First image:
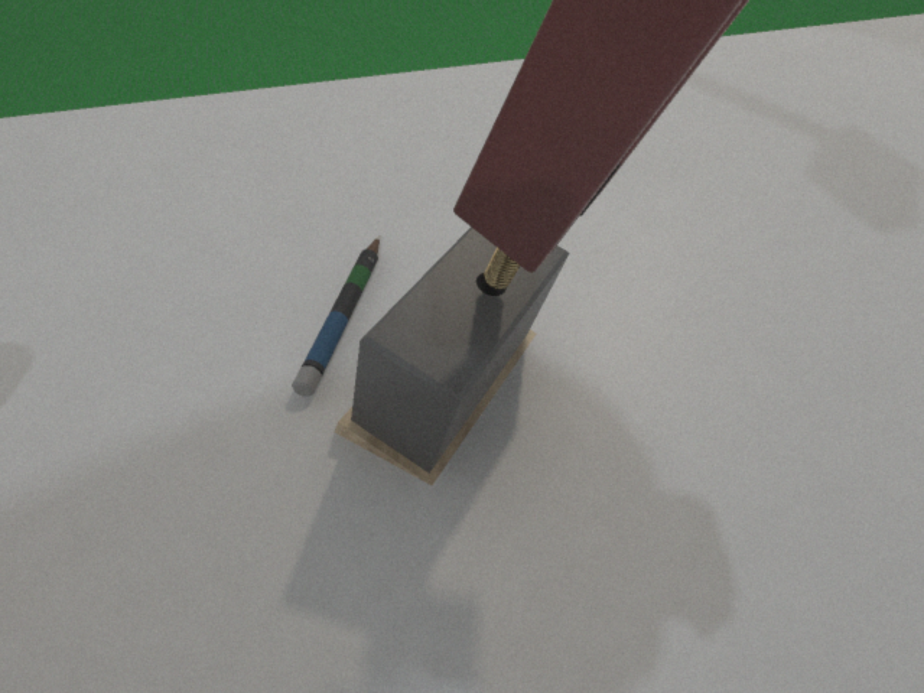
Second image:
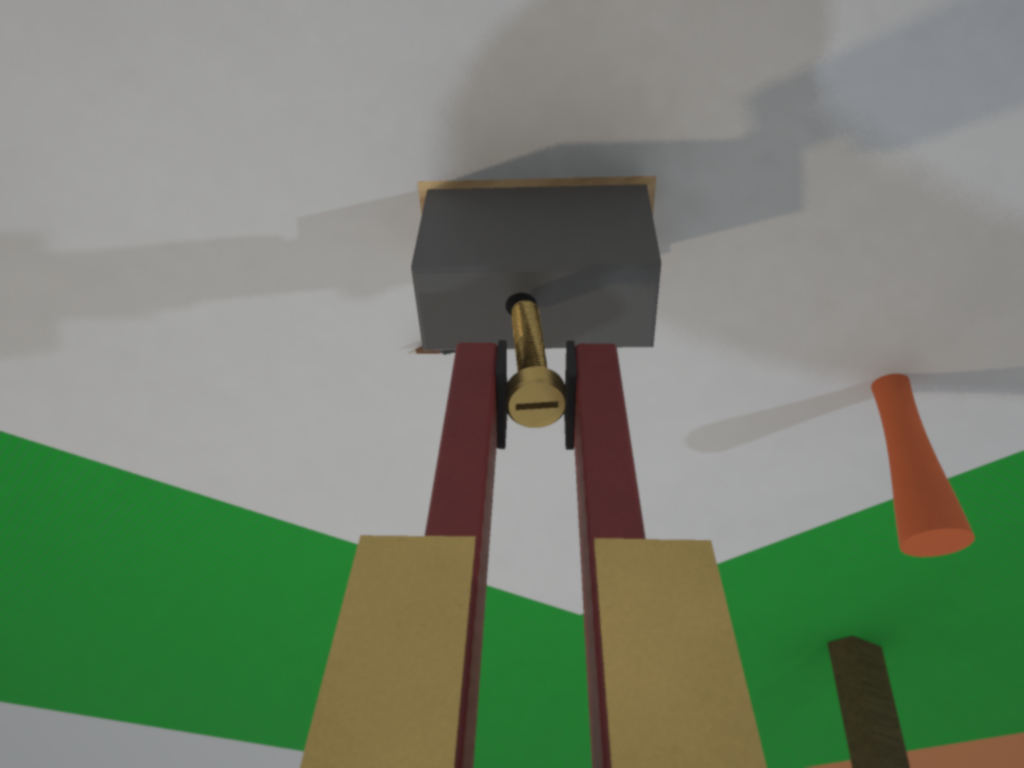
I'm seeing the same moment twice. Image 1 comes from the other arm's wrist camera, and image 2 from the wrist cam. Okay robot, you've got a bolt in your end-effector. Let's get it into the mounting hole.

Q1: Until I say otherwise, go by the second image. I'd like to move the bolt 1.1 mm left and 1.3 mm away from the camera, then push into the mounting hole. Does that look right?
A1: Not yet. Swing the bolt's back end 4° left and 6° away from the camera, pivoting on its tip. Then make that move, and guide it straight in.
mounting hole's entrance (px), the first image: (491, 283)
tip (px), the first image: (497, 278)
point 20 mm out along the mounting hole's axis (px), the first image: (510, 233)
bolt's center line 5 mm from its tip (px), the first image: (502, 267)
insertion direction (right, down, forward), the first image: [-0.21, 0.57, 0.80]
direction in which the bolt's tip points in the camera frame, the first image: [-0.25, 0.46, 0.85]
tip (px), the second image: (525, 311)
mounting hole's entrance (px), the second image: (521, 305)
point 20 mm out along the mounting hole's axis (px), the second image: (519, 349)
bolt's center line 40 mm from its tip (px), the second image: (535, 395)
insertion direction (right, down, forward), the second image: [0.03, -0.67, 0.75]
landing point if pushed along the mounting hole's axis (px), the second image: (525, 302)
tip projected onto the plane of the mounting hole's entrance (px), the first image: (493, 288)
